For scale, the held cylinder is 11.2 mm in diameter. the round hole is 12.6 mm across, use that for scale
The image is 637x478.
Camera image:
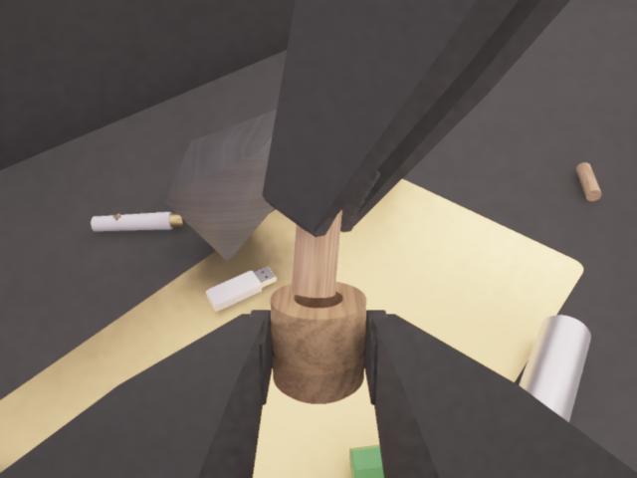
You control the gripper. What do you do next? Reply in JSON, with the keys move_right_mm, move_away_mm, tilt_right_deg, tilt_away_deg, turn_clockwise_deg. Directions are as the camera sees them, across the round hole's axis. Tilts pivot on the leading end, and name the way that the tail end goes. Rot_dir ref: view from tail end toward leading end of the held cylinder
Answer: {"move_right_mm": 1.3, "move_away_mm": -0.7, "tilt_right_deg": -4, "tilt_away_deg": -10, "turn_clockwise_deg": 0}
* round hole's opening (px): (318, 297)
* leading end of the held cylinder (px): (313, 292)
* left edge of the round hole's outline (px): (293, 297)
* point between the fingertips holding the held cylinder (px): (309, 216)
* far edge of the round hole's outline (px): (318, 288)
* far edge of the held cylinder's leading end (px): (313, 287)
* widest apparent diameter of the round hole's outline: 49 px
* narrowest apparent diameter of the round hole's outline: 20 px
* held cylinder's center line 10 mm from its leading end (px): (316, 253)
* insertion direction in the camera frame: [0.00, 0.96, 0.29]
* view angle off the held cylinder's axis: 77°
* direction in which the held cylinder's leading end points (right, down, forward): [-0.08, 0.99, 0.11]
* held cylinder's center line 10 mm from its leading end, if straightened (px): (313, 255)
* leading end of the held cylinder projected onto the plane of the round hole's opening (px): (313, 296)
